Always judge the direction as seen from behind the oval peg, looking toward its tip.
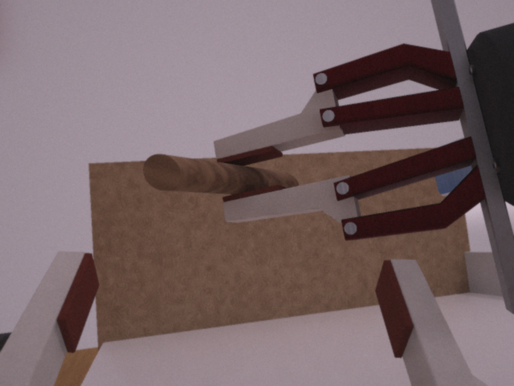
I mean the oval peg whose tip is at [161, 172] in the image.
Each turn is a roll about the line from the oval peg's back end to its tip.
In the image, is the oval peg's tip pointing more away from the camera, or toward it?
Toward
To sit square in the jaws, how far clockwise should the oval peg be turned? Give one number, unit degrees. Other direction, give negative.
27
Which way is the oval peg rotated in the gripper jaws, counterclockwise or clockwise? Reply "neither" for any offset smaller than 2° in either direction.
Counterclockwise
